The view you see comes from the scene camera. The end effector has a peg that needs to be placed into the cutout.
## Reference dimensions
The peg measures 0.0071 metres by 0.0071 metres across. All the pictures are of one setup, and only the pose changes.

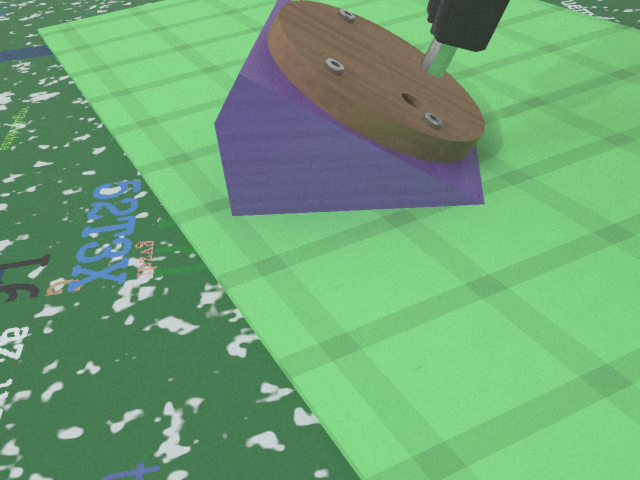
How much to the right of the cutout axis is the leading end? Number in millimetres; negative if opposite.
-0.1
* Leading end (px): (431, 70)
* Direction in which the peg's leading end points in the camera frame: [-0.38, 0.75, 0.55]
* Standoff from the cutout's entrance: 11.6 mm

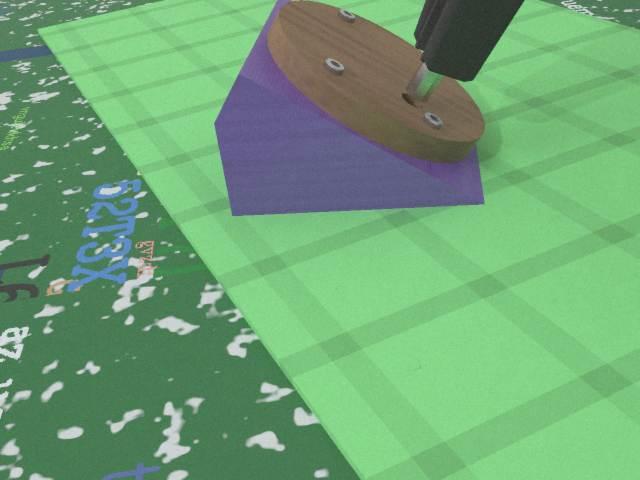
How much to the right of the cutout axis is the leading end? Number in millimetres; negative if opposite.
0.0
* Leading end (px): (416, 94)
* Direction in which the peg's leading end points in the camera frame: [-0.47, 0.72, 0.51]
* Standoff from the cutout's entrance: 2.3 mm

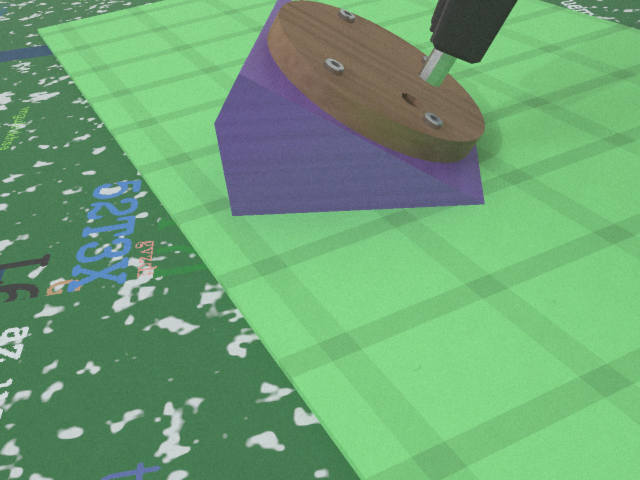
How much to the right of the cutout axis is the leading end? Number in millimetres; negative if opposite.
0.8
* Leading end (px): (428, 80)
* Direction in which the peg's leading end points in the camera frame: [-0.47, 0.77, 0.42]
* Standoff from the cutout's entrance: 6.7 mm

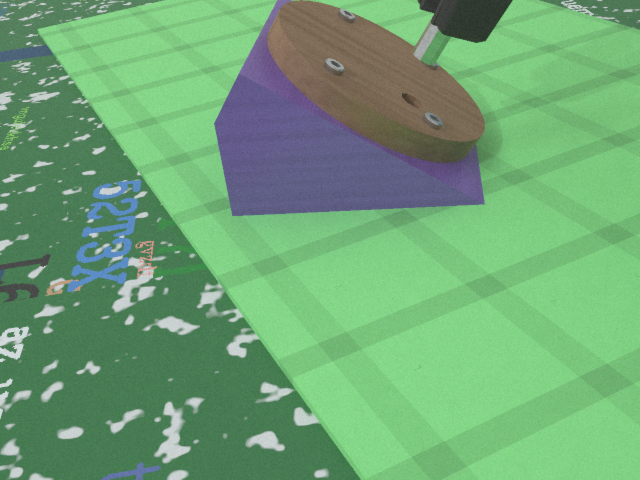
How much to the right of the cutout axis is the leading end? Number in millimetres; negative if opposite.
-4.1
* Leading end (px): (423, 57)
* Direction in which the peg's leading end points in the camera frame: [-0.45, 0.73, 0.51]
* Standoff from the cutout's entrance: 13.0 mm

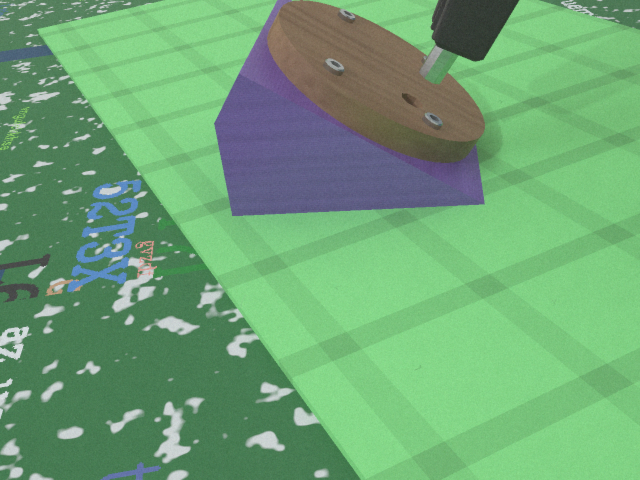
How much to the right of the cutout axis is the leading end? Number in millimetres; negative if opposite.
0.4
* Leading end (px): (429, 76)
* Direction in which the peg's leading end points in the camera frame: [-0.47, 0.71, 0.53]
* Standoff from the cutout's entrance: 9.5 mm
